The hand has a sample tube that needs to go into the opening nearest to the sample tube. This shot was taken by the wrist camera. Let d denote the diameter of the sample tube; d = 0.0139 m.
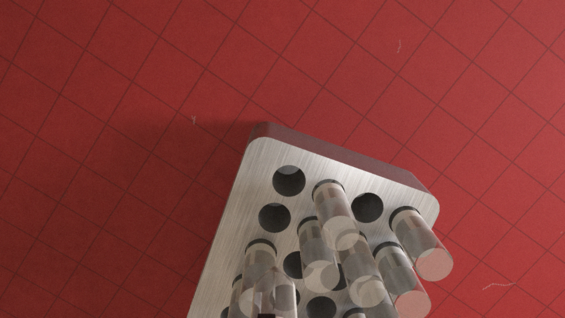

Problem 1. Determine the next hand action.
It's lined up and straight, so guide it straight in.
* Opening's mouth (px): [274, 217]
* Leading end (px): [274, 270]
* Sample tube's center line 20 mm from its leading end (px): [274, 304]
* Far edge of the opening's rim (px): [274, 232]
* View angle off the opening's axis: 24°
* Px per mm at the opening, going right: 2.2
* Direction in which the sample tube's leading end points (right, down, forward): [-0.01, -0.28, 0.96]
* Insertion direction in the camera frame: [-0.01, -0.28, 0.96]
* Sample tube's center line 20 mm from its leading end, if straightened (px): [274, 304]
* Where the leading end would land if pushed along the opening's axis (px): [275, 218]
